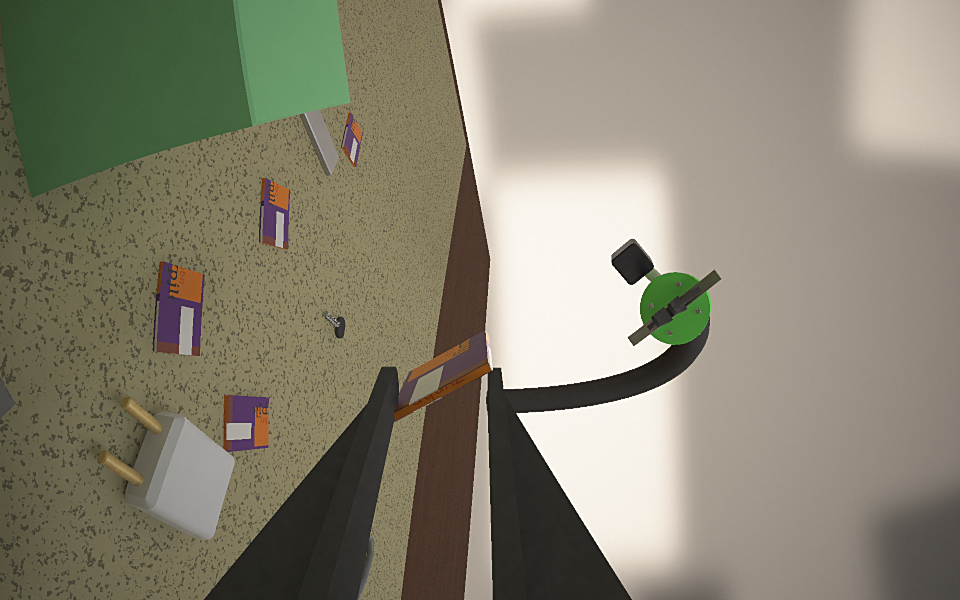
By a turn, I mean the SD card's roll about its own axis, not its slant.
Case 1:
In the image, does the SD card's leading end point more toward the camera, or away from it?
Away
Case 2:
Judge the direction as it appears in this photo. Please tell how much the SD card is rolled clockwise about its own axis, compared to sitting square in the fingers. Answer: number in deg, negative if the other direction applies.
-29.5
